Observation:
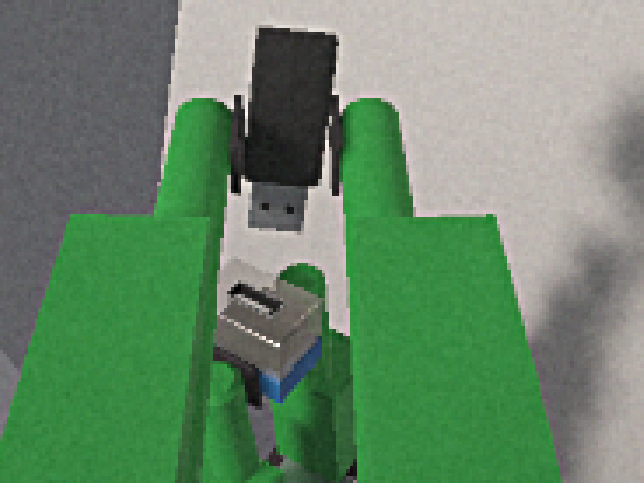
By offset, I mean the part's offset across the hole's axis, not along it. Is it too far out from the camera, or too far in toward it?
Too far out from the camera, 3.4 mm.
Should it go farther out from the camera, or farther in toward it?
Farther in toward the camera, 3.4 mm.
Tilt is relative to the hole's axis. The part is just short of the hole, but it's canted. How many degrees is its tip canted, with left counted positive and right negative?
+7.2°
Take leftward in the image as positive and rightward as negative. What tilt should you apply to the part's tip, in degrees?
-7.2°
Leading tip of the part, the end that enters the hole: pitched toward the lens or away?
Toward the lens
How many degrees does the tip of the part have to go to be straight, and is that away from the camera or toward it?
11.0°, away from the camera
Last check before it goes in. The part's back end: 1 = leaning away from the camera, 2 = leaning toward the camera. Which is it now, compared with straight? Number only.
1
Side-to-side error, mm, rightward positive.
5.0 mm
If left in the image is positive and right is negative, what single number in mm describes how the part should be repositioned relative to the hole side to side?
+5.0 mm
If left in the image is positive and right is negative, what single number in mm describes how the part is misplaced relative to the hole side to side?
-5.0 mm
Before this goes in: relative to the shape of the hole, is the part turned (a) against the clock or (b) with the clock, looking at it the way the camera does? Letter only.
a
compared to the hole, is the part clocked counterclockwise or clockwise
counterclockwise
